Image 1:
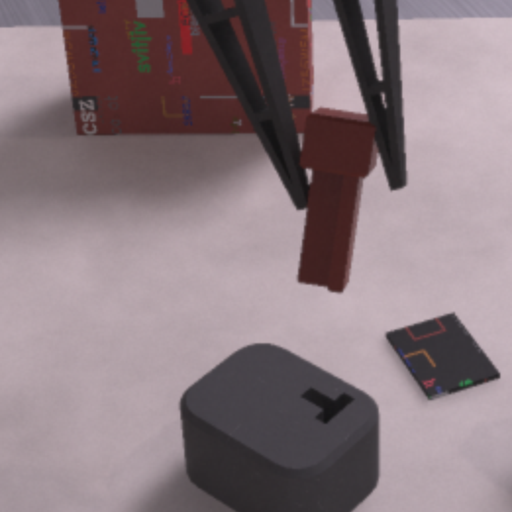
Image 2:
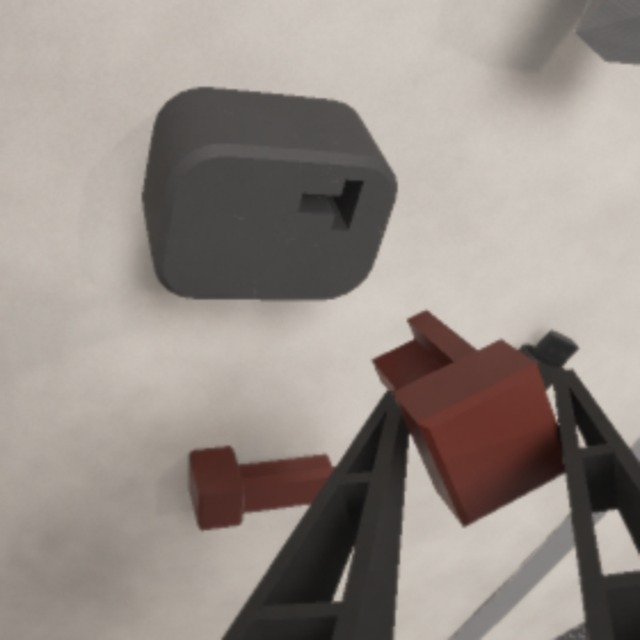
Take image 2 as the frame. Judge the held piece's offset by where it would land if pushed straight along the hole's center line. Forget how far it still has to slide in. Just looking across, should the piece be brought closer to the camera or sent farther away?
closer
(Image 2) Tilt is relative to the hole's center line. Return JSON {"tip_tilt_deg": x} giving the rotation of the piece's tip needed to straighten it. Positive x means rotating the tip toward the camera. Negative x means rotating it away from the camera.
{"tip_tilt_deg": 26.4}
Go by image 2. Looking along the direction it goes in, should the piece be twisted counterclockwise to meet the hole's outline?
No.
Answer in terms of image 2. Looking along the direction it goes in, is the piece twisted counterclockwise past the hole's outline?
Yes.
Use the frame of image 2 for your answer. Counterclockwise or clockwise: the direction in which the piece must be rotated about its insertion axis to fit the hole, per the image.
clockwise
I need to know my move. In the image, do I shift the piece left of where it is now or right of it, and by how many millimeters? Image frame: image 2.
Left of it, 0.9 mm
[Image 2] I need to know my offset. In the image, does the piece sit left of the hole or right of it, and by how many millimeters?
Right of it, 0.9 mm
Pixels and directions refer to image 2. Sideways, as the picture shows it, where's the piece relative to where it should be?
Too far right
